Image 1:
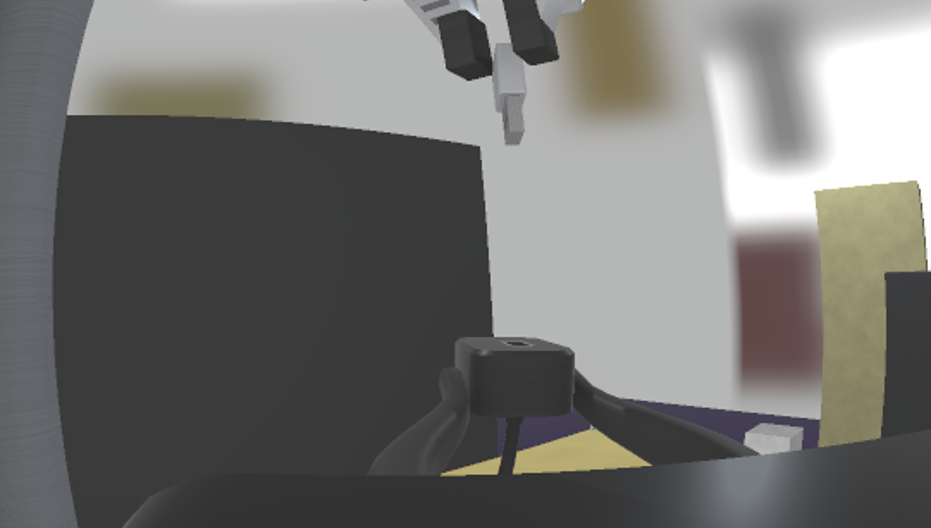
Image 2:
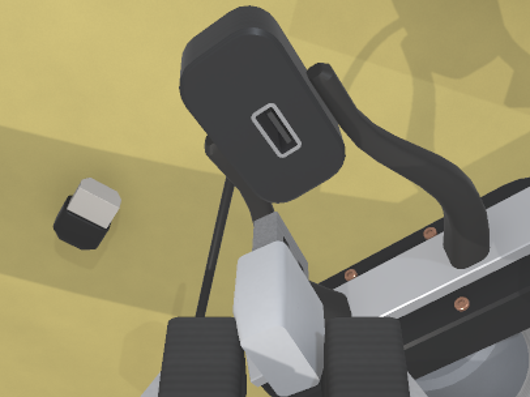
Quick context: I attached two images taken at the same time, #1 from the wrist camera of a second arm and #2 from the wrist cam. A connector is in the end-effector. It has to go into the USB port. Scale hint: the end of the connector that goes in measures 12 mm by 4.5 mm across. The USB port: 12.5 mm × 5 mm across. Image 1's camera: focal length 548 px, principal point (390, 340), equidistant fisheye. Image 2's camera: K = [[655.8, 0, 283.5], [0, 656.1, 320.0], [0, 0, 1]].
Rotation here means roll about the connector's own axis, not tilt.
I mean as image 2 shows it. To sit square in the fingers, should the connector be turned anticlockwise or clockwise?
clockwise
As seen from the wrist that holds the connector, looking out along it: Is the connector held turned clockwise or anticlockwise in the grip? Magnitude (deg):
27° anticlockwise
